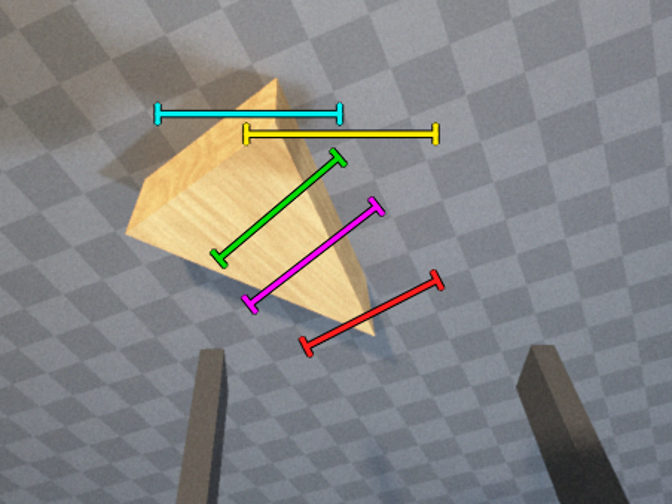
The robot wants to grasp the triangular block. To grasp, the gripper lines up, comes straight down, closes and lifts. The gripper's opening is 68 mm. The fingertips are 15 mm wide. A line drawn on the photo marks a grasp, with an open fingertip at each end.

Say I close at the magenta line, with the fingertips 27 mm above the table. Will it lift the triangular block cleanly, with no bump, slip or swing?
Yes.
